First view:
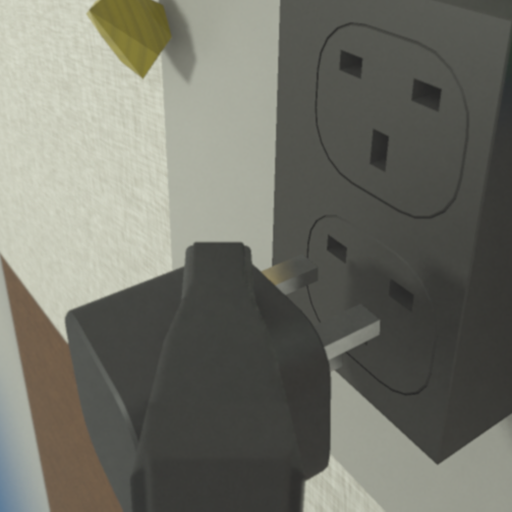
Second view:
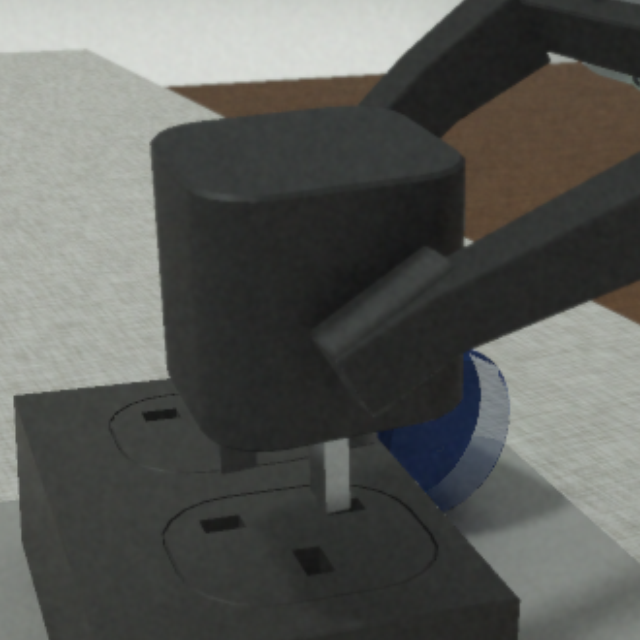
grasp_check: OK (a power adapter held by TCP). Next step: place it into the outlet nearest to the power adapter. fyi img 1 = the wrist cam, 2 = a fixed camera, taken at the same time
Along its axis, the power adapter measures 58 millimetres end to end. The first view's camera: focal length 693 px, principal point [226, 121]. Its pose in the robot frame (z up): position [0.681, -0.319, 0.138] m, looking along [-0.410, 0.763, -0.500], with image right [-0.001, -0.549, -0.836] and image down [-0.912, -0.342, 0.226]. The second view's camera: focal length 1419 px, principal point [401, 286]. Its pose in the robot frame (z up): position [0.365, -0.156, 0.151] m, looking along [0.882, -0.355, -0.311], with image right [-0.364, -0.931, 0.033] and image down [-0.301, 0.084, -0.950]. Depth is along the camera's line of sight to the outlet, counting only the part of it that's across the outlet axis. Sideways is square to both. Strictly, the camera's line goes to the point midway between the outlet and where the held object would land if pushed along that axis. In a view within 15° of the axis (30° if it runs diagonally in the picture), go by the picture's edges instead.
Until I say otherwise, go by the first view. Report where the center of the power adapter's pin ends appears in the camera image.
[339, 323]

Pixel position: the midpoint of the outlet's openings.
[364, 302]

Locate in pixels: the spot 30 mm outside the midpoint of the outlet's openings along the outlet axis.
[266, 350]

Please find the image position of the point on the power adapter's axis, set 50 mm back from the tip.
[145, 415]

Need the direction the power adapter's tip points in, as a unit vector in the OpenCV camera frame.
[0.87, -0.25, 0.43]

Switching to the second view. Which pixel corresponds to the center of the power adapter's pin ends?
[315, 480]

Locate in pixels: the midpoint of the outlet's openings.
[299, 539]

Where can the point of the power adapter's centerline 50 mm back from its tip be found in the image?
[306, 198]

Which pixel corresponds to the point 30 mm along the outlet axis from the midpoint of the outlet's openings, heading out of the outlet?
[301, 375]

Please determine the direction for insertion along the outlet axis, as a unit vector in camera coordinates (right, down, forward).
[-0.03, 0.95, 0.31]

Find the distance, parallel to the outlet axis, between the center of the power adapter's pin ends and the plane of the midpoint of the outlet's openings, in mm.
10.5 mm

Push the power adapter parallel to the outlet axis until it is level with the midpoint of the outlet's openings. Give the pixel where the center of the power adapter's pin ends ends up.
[314, 536]

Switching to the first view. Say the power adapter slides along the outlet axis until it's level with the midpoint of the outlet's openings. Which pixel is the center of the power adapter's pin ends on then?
[372, 307]

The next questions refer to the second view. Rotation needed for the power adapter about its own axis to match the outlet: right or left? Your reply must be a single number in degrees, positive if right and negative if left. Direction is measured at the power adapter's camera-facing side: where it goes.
-1

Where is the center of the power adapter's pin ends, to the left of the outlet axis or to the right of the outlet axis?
Right

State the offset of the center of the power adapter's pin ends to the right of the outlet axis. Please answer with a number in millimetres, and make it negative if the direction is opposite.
2.5

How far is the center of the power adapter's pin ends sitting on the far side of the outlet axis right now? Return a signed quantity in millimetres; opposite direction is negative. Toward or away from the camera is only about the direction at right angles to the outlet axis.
1.3

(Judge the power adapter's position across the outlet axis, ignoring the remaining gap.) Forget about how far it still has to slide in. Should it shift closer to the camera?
Yes

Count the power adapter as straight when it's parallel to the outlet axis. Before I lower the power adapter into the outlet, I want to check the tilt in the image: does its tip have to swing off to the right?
No

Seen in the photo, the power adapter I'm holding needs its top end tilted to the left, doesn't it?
No

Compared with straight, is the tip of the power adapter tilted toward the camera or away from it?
The tip is tilted 4° away from the camera.

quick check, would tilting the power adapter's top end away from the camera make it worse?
no

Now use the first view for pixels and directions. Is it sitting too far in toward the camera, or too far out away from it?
Too far in toward the camera

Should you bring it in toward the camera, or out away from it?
Out away from it
